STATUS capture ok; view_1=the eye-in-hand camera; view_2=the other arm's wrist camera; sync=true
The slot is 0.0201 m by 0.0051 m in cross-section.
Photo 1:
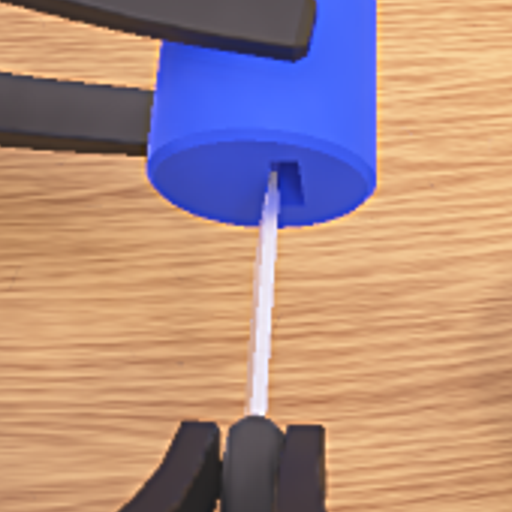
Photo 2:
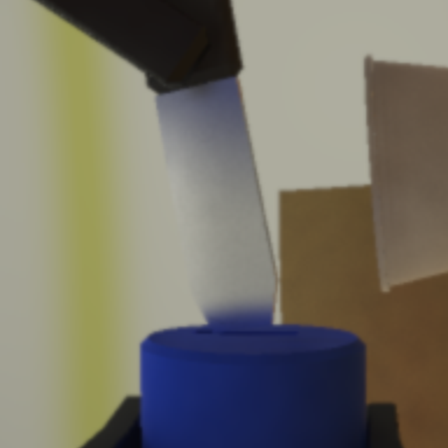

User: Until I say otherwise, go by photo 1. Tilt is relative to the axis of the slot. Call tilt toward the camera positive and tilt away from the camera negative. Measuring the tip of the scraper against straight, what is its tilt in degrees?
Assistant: -11°
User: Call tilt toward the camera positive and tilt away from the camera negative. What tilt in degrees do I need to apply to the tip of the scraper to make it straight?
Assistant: +11°
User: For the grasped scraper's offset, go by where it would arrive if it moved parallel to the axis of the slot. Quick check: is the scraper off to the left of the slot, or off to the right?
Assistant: It's off to the left.
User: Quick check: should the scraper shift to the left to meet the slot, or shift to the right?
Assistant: It should shift to the right.
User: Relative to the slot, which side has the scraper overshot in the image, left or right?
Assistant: Left
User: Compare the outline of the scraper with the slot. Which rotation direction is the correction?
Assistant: Counterclockwise
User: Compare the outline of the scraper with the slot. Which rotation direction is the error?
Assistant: Clockwise
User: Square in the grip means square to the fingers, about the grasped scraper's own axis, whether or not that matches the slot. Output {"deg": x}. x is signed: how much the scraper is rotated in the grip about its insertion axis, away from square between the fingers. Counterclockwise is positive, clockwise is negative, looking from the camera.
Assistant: {"deg": -11}
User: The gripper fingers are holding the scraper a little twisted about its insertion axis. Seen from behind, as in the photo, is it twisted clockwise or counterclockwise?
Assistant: Clockwise
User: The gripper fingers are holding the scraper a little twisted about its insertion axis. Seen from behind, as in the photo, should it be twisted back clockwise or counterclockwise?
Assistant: Counterclockwise
